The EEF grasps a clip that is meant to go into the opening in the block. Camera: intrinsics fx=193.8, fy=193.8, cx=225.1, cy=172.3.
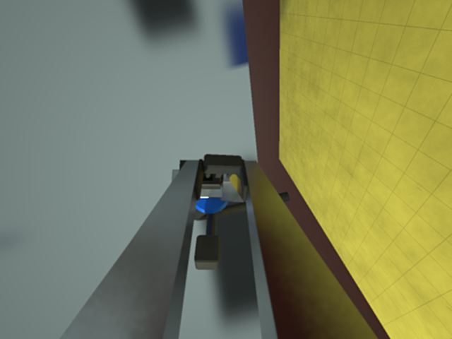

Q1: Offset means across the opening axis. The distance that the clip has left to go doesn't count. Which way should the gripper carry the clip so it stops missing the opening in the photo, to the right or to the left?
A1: It should carry it to the left.
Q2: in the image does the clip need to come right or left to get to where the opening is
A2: left
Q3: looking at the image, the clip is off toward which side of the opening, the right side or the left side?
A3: the right side
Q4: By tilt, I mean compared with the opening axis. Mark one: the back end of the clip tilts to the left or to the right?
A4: right
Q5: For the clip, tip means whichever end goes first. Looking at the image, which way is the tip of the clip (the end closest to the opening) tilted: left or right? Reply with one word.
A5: left
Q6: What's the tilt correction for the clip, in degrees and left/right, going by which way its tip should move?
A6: 7° right
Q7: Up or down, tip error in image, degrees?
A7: Down 3°
